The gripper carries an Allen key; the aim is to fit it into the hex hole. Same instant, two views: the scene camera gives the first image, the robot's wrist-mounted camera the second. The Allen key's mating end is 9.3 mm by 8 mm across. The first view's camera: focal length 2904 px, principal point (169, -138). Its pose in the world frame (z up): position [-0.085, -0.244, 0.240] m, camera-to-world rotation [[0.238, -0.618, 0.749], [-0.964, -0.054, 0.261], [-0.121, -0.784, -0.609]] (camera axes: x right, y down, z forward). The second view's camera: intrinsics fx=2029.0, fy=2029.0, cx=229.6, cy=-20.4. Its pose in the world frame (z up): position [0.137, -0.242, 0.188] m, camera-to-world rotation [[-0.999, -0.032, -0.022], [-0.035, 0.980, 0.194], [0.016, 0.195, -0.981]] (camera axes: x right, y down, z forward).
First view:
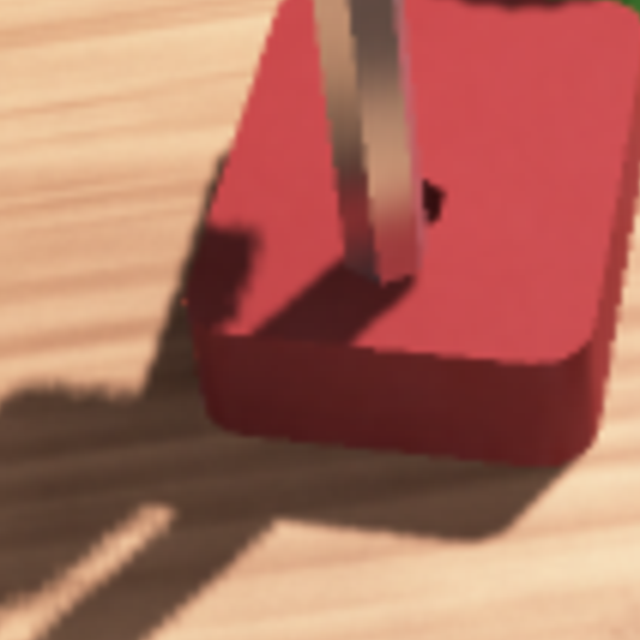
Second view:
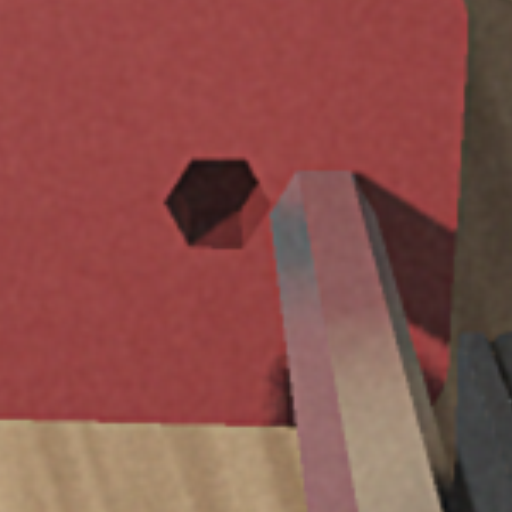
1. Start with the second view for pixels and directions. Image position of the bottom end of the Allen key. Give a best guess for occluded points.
(322, 212)

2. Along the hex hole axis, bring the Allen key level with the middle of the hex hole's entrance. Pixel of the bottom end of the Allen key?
(321, 208)

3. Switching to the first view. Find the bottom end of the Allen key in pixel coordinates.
(386, 256)

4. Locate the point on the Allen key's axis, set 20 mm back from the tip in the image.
(371, 120)

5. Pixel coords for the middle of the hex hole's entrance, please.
(404, 203)

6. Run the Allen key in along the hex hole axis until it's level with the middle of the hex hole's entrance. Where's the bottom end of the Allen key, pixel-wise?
(387, 263)

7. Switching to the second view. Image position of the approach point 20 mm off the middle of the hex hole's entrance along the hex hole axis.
(220, 280)

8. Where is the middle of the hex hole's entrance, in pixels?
(217, 203)

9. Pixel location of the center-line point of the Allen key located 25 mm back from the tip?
(343, 313)

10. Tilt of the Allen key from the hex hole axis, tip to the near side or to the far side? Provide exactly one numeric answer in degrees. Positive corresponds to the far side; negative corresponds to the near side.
0

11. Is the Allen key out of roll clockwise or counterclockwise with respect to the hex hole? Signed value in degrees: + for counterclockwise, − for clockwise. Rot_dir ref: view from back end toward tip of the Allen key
2

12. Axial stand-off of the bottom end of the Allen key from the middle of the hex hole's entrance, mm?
1.1 mm

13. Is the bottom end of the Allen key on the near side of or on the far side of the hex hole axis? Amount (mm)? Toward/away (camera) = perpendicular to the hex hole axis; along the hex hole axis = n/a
1.5 mm to the far side

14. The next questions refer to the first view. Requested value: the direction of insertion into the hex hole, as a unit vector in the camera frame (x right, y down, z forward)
[0.12, 0.78, 0.61]

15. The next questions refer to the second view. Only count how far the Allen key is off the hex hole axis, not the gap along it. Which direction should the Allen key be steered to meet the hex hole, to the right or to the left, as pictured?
It should be steered to the left.

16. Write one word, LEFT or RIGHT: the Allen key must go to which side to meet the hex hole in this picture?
LEFT

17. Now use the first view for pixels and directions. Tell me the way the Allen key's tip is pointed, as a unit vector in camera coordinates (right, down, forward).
[0.12, 0.78, 0.61]
